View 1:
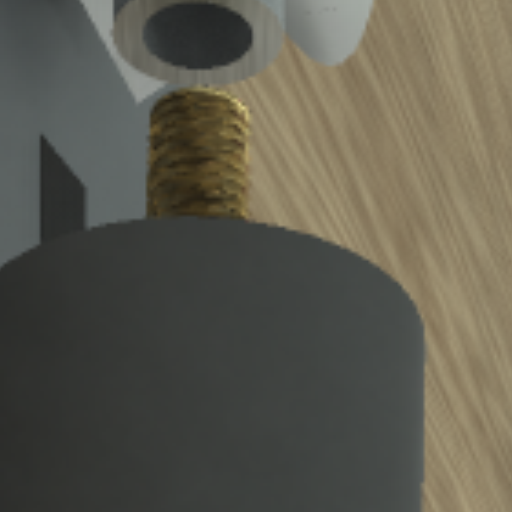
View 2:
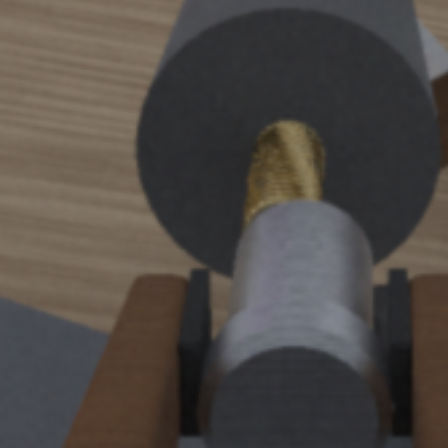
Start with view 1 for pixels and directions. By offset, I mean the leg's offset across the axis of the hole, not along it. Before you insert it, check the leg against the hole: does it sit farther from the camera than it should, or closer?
Farther
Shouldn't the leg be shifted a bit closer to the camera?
Yes
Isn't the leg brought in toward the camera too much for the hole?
No
